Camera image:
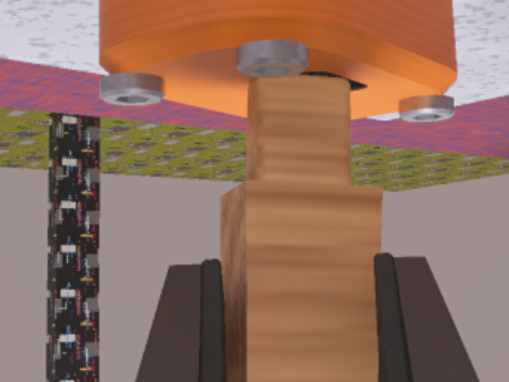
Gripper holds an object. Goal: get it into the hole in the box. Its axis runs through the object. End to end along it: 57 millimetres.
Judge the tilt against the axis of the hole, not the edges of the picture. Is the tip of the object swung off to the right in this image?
Yes.
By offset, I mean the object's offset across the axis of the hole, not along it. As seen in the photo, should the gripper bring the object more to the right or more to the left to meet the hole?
It should bring it more to the right.
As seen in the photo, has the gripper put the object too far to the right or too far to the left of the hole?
It has put it too far to the left.
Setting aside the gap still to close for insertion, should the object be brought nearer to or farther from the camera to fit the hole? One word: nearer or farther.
farther
